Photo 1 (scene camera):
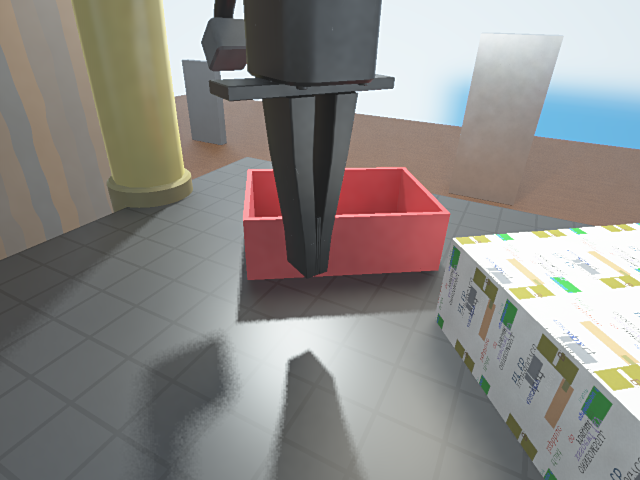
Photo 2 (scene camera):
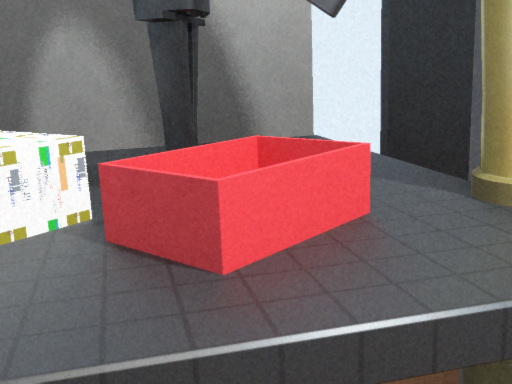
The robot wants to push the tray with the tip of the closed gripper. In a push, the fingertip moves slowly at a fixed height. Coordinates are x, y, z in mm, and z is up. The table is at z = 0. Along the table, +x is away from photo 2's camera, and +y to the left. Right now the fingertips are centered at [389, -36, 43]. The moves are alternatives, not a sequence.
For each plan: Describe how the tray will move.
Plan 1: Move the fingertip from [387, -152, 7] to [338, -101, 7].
It slides, and turns counterclockwise by about 15° (seen from above).
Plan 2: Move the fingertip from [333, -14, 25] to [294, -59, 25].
It slides, and turns counterclockwise by about 15° (seen from above).
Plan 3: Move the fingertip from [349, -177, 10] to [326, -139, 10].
It slides along with almost no turn.
